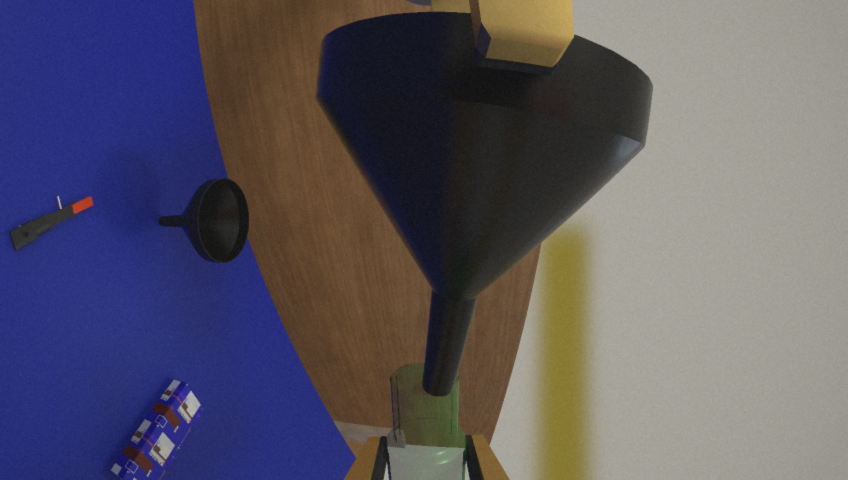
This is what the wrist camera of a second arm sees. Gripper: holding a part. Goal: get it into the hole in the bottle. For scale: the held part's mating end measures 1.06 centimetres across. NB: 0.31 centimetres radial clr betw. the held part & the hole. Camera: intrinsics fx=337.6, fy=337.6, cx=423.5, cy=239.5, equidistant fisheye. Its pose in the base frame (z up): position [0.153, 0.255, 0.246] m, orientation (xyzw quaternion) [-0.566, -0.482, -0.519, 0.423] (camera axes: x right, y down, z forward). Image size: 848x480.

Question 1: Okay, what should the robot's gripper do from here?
Tilt the part's rear end 8° left and 16° away from the camera, pivoting on its tip. Move the part 3.7 mm left and 9.6 mm away from the camera. Then guide it straight in.

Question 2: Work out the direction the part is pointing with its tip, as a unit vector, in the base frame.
[0.98, 0.15, -0.12]

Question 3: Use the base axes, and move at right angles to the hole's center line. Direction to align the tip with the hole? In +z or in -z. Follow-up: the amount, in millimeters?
-z, 4.6 mm

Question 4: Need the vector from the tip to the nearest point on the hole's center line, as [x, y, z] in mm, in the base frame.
[1.1, 9.1, -4.6]

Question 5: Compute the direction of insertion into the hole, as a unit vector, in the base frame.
[0.99, -0.10, 0.03]

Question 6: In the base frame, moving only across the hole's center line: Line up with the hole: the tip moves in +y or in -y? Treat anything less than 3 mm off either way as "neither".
+y

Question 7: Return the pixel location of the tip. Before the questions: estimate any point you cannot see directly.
[437, 385]

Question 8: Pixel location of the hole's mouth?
[424, 376]

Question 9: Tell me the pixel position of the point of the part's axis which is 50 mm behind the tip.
[469, 202]

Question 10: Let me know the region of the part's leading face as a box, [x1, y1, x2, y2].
[422, 375, 453, 396]

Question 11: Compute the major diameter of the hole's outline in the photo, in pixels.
56 px

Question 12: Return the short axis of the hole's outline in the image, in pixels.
25 px

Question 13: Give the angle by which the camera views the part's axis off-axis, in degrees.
46°

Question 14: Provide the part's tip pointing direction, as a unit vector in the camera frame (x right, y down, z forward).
[-0.11, 0.94, 0.34]

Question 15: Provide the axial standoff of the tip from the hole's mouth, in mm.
1.9 mm

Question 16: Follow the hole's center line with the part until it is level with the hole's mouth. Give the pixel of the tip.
[437, 391]
